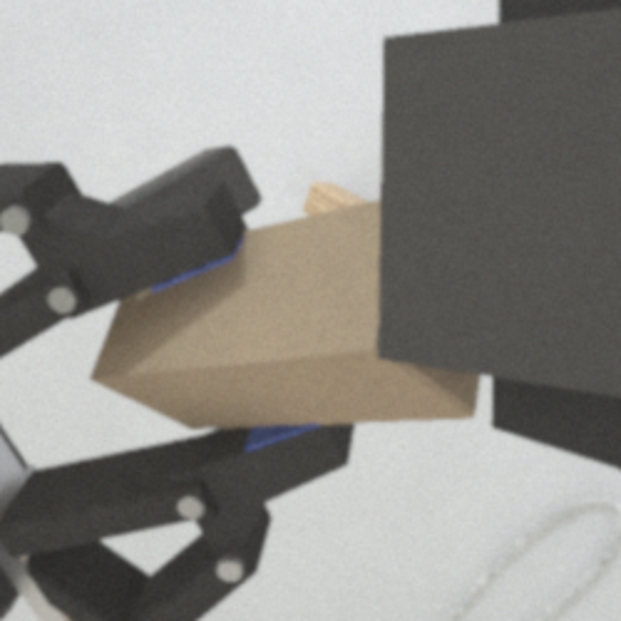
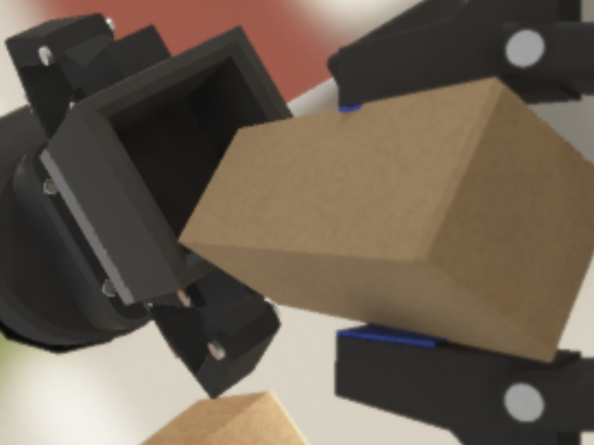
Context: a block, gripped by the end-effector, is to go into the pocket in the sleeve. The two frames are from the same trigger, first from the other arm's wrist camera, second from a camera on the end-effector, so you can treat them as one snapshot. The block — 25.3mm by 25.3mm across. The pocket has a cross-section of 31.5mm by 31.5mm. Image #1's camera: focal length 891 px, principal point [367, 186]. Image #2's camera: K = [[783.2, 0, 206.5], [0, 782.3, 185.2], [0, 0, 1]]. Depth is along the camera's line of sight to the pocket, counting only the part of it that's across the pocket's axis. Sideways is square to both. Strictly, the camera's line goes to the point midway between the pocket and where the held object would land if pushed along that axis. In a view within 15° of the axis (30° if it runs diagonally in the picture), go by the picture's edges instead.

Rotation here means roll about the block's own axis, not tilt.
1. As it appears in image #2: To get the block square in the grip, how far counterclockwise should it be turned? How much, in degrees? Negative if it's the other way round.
30
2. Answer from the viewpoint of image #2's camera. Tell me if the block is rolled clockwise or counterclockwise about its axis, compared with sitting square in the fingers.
clockwise
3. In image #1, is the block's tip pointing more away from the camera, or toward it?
toward
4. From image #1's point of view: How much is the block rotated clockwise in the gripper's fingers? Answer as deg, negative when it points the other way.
-30
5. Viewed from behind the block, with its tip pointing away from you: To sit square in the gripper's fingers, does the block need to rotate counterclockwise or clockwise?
counterclockwise
